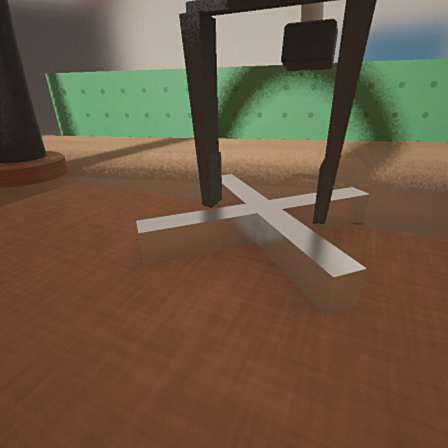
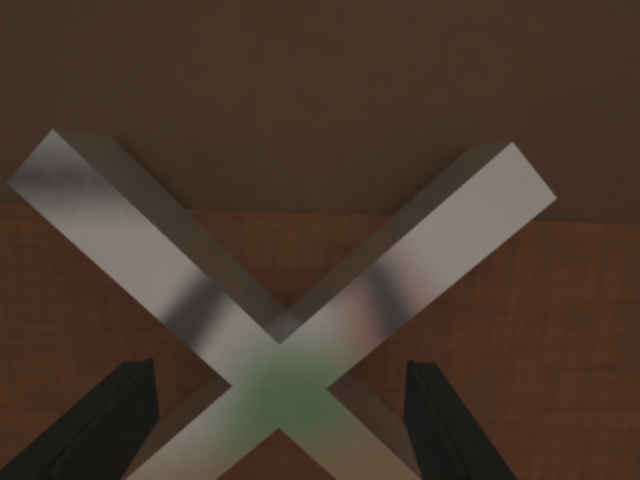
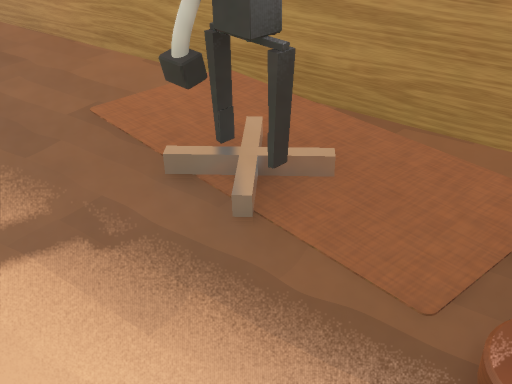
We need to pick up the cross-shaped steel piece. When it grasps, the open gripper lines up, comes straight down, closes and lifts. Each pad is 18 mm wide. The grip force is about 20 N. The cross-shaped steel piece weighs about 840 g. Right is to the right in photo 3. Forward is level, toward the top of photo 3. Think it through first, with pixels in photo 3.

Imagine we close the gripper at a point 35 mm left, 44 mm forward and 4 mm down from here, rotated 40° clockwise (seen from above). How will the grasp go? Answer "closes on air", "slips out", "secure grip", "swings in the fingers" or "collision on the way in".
Open fingertips: (216, 122) and (216, 150)
Their height above the table: 15 mm
Way in: a finger hits the cross-shaped steel piece at (207, 146).
Answer: collision on the way in
